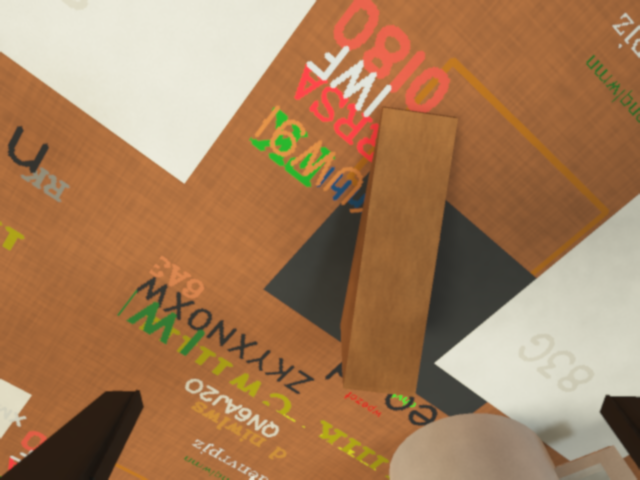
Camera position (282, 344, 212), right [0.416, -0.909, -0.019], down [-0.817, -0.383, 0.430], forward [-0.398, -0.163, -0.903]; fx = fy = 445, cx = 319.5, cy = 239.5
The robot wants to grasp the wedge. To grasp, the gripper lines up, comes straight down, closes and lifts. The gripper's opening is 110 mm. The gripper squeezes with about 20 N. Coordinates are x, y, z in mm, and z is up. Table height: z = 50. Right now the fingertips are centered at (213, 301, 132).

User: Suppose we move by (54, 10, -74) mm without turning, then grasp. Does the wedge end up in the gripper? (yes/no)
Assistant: no

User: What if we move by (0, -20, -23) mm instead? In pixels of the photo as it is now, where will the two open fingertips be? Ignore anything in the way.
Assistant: (237, 361) and (613, 365)
